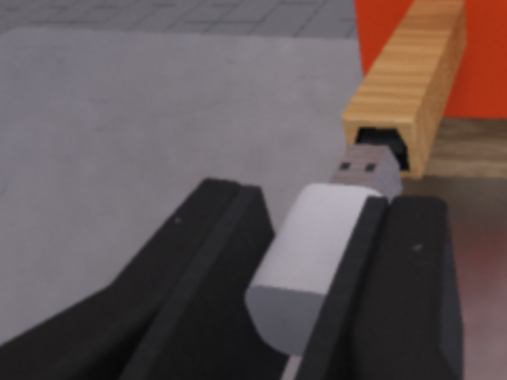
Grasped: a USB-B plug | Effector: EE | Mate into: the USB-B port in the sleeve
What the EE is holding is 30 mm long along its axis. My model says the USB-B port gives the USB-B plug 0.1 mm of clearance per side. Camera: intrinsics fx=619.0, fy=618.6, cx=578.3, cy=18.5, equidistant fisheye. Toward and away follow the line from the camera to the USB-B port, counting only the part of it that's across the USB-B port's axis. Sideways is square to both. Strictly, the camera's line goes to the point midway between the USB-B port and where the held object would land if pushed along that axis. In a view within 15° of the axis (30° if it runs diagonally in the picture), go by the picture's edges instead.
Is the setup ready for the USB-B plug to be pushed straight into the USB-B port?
Yes. It's lined up and straight, so slide it straight in.
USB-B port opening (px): x=380, y=149
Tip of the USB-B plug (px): x=372, y=165
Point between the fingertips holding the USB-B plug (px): x=332, y=263
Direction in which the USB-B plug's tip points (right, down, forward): [-0.03, -0.35, 0.93]
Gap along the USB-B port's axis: 4.5 mm
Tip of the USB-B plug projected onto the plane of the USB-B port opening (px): x=380, y=148
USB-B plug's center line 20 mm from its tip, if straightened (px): x=330, y=260
